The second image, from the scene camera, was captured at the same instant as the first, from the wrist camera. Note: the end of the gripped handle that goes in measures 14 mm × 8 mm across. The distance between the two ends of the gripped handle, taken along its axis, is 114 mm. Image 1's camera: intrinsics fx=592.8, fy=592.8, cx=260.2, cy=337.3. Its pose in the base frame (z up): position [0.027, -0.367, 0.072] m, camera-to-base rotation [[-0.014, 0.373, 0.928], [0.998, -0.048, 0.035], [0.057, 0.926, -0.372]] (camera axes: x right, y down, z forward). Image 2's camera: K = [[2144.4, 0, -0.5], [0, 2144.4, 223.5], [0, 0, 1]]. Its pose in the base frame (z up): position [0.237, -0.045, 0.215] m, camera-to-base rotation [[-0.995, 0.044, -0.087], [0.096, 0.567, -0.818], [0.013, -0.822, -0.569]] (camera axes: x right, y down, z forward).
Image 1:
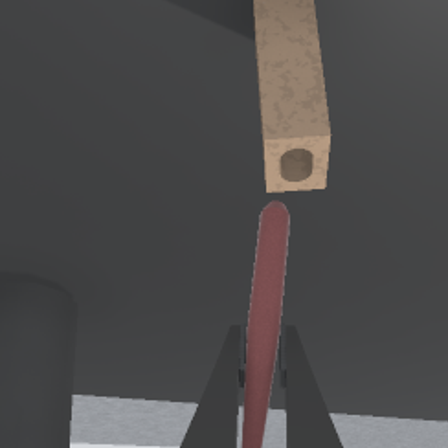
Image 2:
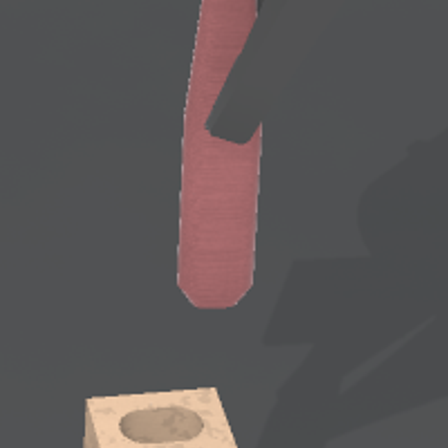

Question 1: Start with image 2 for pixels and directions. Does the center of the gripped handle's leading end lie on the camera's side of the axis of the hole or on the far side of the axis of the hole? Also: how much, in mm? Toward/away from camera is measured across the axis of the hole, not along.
10 mm to the far side

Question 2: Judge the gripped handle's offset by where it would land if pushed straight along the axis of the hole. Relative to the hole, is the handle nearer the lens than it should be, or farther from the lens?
Farther

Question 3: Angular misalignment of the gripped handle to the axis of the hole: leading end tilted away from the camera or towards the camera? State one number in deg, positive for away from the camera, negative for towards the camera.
-8.7

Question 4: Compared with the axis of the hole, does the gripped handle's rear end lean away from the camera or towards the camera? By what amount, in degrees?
8.7° away

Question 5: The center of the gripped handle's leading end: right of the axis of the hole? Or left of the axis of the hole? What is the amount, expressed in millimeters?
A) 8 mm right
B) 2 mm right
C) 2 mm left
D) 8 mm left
A

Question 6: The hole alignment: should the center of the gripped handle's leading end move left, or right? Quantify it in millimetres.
8 mm left

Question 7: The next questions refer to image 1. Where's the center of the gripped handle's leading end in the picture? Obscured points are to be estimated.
(276, 210)

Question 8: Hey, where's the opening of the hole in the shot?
(296, 165)

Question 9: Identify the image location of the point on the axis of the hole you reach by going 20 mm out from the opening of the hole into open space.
(302, 222)

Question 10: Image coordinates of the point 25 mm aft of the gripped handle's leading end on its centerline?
(267, 291)

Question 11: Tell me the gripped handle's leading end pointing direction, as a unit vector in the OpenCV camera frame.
[0.10, -0.92, 0.38]

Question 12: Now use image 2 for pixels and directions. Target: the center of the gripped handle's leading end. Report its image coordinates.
(213, 301)

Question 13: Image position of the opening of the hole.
(161, 425)

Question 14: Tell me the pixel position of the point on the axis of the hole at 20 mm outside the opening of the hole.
(167, 340)

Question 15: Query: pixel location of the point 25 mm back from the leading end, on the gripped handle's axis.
(220, 178)

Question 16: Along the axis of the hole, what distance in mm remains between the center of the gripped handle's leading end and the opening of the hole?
22 mm

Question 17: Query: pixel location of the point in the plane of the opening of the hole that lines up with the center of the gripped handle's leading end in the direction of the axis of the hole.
(205, 395)

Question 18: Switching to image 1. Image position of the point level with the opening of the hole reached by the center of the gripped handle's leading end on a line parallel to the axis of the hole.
(271, 144)

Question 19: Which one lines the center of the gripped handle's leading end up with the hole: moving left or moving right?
Right

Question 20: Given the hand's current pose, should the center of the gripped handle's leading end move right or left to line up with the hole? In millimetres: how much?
7 mm right
